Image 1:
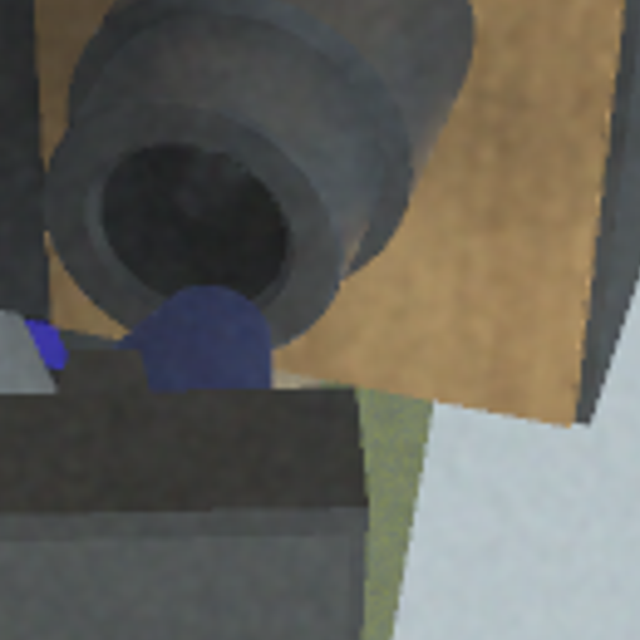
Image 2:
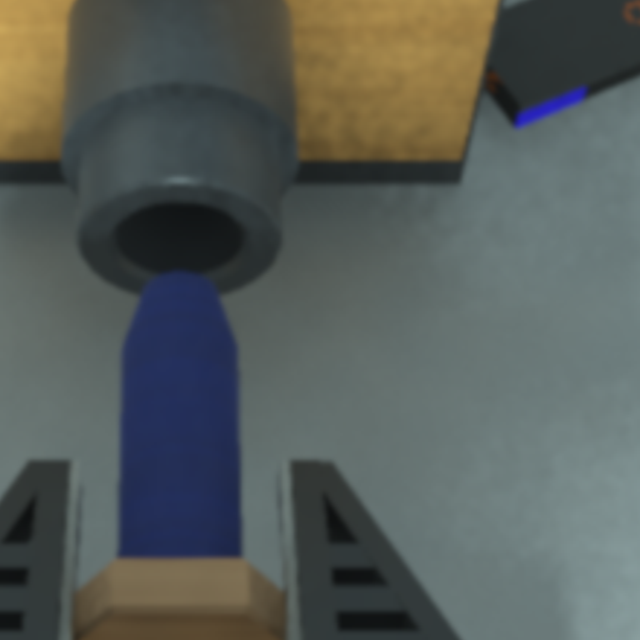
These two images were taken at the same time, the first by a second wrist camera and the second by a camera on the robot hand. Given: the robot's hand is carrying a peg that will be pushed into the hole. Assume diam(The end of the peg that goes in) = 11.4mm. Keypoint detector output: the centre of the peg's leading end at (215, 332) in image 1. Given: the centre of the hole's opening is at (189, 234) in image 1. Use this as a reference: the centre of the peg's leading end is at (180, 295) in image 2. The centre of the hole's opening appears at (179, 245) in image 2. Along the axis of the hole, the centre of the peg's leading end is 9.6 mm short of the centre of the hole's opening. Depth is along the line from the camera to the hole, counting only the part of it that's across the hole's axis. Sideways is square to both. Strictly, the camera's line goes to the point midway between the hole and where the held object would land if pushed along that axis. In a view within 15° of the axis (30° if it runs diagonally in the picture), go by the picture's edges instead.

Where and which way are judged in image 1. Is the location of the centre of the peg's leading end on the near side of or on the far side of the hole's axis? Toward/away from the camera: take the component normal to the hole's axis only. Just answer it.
near side
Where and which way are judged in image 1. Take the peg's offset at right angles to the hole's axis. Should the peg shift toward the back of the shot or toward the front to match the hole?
Toward the back
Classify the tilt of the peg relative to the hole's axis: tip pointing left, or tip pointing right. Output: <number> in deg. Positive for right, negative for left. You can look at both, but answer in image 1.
-2
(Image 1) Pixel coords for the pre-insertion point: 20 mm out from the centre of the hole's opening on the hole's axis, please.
(89, 416)
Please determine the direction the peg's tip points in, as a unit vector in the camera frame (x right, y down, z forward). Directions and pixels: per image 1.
[0.30, -0.66, 0.69]
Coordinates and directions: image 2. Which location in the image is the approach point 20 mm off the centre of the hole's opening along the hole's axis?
(179, 411)
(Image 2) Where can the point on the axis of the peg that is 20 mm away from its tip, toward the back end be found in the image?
(180, 470)
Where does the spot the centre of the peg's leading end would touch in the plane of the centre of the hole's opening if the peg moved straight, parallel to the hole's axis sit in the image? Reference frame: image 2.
(180, 216)
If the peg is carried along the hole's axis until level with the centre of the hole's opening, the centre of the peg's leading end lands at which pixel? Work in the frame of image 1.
(259, 247)
